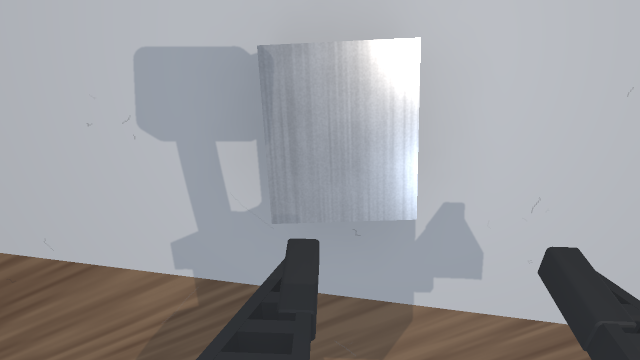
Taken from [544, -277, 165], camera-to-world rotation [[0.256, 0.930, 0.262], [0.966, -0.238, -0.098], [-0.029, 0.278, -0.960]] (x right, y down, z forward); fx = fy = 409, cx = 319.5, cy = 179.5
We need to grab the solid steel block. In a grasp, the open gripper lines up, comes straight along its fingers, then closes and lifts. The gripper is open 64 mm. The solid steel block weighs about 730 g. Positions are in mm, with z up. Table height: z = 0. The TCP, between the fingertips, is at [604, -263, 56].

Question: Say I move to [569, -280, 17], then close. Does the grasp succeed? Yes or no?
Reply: Yes
